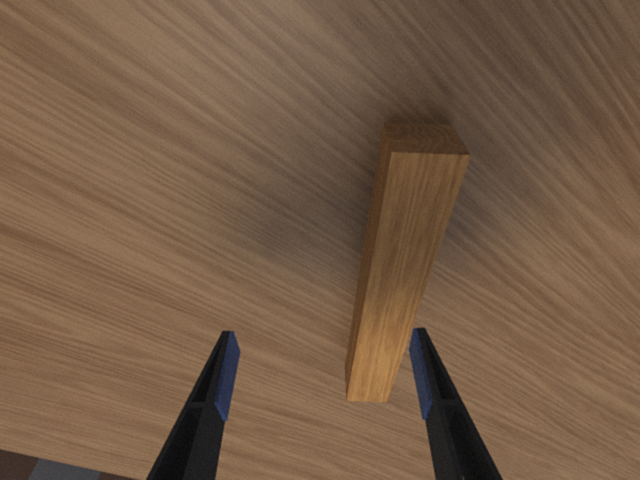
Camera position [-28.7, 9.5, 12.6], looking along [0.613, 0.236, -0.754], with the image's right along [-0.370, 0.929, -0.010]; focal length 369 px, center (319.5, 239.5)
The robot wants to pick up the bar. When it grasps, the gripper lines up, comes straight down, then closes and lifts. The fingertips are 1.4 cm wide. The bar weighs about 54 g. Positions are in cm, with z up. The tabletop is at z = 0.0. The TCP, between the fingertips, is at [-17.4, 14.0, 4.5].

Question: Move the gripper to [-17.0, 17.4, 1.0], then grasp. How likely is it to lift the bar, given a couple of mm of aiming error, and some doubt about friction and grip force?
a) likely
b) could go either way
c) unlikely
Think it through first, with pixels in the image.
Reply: Open fingertips: [317, 297] and [454, 295]
Their height above the table: 1.0 cm
Way in: clear.
The fingers overlap it by 1.2 cm from their tips.
Width at the pads: 2.5 cm
Once gripped, the pads press on it about 5° from head-on.
Weight: about 54 g
Center of mass: [385, 298], 0.1 cm horizontally from the middle of where it's gripped
The pads can hold that.
Answer: a
